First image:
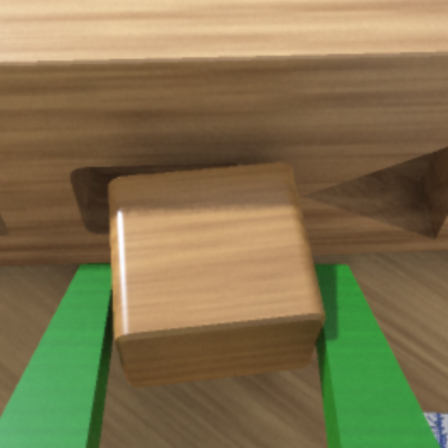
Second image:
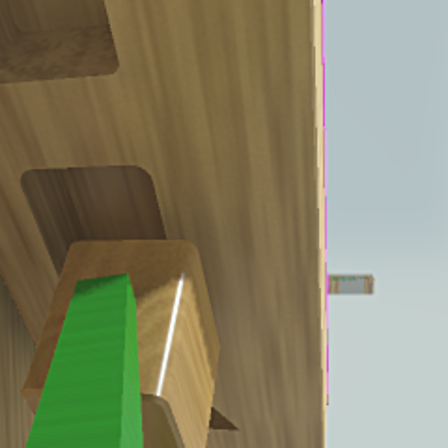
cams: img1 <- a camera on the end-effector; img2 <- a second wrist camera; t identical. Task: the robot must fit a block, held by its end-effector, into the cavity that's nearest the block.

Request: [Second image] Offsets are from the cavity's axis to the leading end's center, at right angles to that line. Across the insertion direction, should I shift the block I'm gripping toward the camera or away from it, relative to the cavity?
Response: I should shift it toward the camera.

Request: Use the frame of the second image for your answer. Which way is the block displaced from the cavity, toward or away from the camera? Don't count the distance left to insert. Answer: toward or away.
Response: away

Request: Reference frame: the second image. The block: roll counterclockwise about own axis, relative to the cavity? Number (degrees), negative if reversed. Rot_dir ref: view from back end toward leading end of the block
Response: 0

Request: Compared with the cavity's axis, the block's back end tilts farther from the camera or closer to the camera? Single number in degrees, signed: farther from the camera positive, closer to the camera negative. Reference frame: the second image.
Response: 4

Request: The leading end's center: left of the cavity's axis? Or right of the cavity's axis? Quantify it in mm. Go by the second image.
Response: right, 13.2 mm

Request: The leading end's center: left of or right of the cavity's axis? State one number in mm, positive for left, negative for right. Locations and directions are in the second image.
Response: -13.2

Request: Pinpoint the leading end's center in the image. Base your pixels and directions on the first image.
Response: x=201, y=203

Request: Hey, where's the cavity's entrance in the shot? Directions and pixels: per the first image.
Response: x=162, y=201

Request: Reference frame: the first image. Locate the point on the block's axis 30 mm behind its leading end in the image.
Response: x=217, y=325

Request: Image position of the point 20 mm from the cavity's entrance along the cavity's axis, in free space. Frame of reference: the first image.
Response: x=162, y=273

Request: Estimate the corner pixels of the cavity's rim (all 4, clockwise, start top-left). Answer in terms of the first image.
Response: x=66, y=167, x=248, y=162, x=244, y=229, x=86, y=235

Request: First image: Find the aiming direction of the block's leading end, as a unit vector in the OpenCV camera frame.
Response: [-0.13, -0.83, 0.54]

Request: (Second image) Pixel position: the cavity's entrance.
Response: x=104, y=242

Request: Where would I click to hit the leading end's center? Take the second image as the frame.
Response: x=150, y=298

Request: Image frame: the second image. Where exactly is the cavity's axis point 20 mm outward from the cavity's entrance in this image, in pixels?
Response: x=80, y=309

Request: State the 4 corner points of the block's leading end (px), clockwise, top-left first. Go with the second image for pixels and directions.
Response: x=71, y=241, x=192, y=239, x=218, y=348, x=116, y=345

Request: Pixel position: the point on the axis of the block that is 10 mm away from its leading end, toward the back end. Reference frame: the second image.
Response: x=141, y=335

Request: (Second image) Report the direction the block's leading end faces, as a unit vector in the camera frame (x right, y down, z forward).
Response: [0.18, -0.79, 0.58]

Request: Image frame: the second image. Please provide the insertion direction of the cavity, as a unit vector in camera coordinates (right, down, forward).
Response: [0.20, -0.74, 0.64]

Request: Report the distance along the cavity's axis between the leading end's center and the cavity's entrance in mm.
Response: 7.9 mm

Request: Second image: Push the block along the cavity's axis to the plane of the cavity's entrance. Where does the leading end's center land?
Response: x=157, y=273

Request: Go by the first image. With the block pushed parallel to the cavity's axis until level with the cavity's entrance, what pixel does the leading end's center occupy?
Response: x=200, y=174
